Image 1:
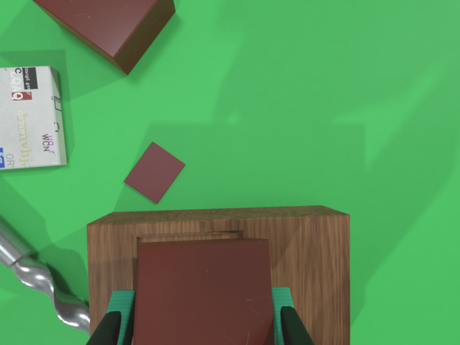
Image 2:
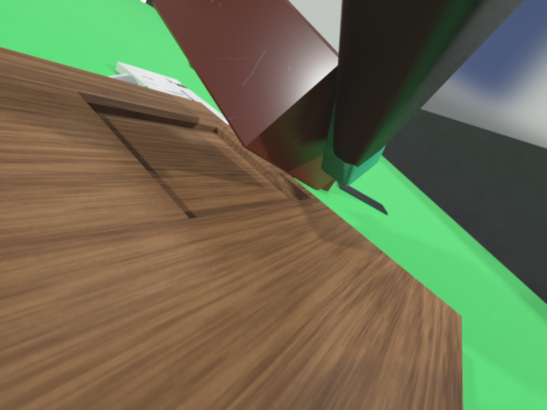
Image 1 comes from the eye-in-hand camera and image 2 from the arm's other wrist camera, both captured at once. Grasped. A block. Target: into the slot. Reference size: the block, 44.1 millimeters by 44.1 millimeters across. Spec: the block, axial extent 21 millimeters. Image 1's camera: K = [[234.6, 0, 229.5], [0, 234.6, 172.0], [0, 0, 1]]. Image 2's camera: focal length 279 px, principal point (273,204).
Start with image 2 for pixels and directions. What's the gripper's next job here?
Tilt the block's back end 21 degrees left, pivoting on its leading end. Turn it 3 degrees counterclockwise, as seen from its back end. Shift the block 4.6 mm left and 0.7 mm away from the camera. Then guide it straight in.
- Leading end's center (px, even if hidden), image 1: (196,299)
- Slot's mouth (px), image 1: (189,286)
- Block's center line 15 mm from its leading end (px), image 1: (206,310)
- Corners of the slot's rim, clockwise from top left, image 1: (135,238), (239,233), (240,332), (138,341)
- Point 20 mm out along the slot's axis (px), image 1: (185,314)
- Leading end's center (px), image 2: (247,113)
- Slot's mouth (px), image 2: (210,152)
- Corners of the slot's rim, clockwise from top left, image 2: (86,95), (218,123), (305,196), (191,212)
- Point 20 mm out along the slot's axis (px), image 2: (240,85)
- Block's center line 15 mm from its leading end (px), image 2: (291,72)
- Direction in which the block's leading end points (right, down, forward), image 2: [-0.76, 0.59, 0.27]
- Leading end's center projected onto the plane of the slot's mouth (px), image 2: (224,160)
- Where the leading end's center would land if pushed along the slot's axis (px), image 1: (198,280)
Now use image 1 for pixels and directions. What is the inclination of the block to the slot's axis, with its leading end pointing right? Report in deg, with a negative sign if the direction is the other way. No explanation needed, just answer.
-13
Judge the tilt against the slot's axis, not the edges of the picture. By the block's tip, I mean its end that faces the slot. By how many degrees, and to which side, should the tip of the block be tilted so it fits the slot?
13° to the right
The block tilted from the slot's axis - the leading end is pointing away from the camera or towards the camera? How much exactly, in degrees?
17 degrees away
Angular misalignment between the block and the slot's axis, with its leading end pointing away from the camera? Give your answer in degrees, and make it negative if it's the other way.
17
